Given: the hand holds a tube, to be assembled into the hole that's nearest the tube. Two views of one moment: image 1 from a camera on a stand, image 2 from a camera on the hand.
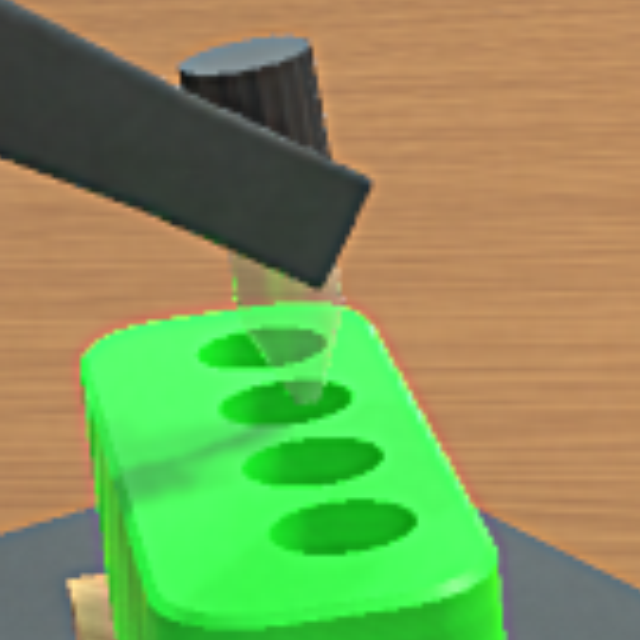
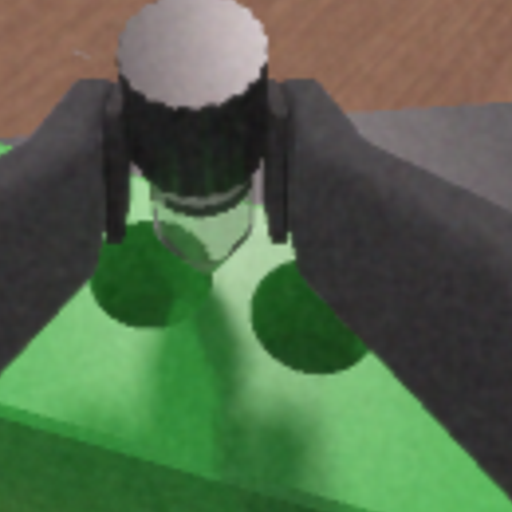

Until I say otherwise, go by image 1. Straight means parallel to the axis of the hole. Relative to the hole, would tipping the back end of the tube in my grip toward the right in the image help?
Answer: Yes

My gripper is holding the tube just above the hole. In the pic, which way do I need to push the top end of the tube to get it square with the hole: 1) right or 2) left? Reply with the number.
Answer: 1

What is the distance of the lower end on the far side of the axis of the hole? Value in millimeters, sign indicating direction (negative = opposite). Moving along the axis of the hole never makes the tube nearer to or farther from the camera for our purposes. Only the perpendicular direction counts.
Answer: -6.5

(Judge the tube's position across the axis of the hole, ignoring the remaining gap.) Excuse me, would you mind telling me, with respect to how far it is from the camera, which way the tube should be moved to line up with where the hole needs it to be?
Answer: Farther from the camera
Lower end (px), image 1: (307, 399)
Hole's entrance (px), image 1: (286, 402)
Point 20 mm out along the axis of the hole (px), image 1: (268, 235)
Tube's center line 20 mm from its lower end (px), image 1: (276, 230)
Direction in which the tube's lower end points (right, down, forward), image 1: [0.20, 0.92, 0.34]
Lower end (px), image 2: (207, 263)
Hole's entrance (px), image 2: (151, 272)
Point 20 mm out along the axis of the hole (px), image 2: (146, 170)
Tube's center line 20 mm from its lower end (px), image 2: (200, 168)
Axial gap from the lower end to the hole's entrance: 2.4 mm
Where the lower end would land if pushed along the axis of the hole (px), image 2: (207, 274)
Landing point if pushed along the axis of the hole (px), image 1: (309, 419)
